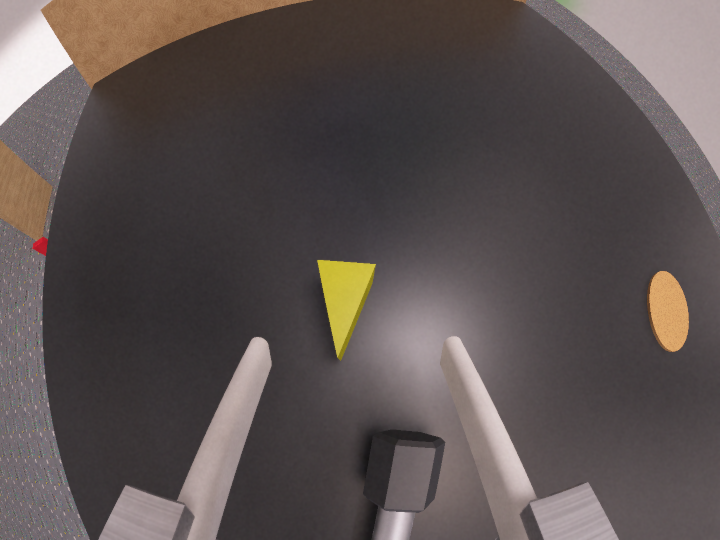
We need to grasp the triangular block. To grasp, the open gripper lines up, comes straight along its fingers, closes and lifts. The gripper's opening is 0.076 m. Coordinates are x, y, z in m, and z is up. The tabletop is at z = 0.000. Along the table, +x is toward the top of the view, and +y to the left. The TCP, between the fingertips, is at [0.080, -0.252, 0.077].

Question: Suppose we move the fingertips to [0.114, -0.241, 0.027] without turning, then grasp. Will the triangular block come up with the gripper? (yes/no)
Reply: yes

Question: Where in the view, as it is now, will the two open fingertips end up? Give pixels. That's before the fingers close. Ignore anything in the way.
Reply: [278, 302] and [399, 302]
